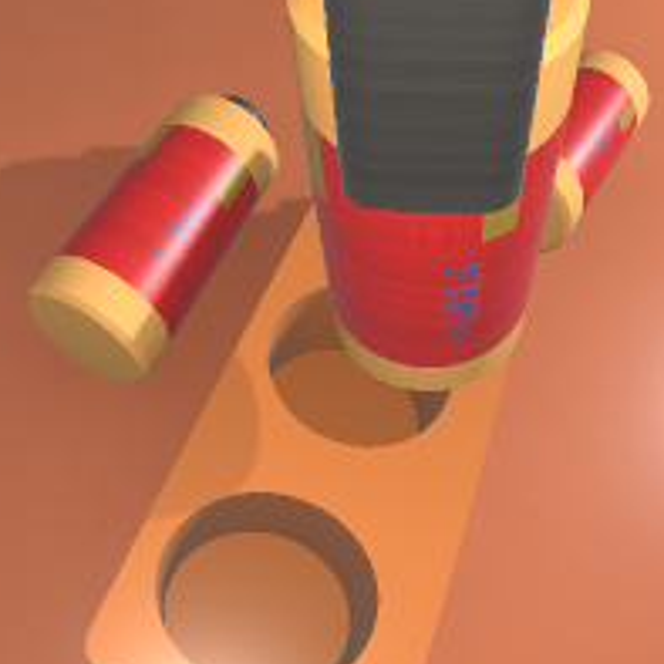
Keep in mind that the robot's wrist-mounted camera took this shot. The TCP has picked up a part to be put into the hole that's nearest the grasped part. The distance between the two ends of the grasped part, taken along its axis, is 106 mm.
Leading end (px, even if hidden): (428, 309)
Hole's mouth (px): (362, 361)
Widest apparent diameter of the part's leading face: 170 px
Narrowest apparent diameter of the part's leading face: 145 px
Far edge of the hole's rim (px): (394, 293)
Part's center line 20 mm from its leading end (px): (429, 263)
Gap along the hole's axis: 25 mm
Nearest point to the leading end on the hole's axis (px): (382, 312)
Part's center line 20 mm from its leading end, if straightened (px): (451, 261)
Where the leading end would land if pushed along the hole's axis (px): (404, 358)
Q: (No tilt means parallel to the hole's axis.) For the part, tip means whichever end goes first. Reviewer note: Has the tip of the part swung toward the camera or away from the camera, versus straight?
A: The tip has swung 6.8° away from the camera.
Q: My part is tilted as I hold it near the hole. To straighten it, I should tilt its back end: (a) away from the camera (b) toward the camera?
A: a
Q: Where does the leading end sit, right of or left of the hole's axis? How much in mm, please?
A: 9 mm right
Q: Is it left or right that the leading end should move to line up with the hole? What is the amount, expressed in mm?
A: 9 mm left
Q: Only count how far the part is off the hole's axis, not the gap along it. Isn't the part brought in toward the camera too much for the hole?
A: No
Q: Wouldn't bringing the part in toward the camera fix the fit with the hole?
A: Yes
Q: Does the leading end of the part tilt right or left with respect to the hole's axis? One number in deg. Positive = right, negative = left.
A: +11.7
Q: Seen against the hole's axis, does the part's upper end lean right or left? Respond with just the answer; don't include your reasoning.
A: Left
